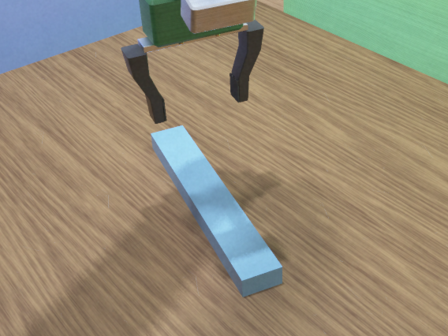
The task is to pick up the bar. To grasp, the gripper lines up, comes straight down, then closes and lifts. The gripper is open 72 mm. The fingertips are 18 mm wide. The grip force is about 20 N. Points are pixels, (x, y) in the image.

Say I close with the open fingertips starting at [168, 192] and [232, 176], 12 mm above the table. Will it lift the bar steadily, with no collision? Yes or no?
Yes
